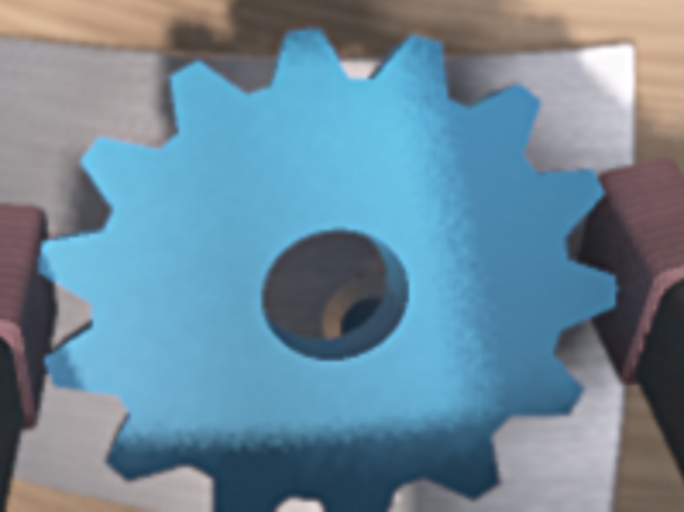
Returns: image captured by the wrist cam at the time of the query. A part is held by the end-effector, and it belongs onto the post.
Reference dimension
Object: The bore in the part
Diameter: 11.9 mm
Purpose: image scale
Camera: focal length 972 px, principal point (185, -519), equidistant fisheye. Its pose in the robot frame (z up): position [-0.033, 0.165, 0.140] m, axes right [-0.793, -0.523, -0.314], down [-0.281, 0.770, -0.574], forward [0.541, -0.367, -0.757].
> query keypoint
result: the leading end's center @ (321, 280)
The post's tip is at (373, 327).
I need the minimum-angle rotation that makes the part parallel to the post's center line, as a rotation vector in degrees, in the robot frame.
[-12, 12, 0]
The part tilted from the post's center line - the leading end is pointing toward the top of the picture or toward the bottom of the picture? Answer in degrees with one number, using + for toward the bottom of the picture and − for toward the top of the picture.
+3
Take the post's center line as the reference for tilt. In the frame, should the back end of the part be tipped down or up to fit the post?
down
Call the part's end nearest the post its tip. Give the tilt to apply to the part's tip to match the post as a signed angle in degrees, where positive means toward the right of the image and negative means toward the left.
+17°
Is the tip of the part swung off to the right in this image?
No.
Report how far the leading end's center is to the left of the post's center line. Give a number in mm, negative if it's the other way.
+4
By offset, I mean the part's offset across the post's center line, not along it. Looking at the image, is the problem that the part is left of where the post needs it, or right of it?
It's left of it.
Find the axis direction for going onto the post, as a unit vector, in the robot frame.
[0.00, 0.00, -1.00]
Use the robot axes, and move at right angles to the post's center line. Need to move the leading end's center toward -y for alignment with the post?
no
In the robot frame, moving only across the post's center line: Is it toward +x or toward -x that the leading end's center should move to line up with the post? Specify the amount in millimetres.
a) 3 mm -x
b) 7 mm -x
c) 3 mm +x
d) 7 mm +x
b
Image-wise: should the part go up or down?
Down
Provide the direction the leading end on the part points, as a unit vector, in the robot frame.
[0.21, 0.20, -0.96]
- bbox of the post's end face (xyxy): [340, 297, 408, 356]
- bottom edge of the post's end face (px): (374, 356)
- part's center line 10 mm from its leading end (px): (334, 294)
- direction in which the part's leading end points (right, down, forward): [0.03, 0.64, 0.77]
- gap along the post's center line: 7 mm
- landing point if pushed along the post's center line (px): (335, 268)
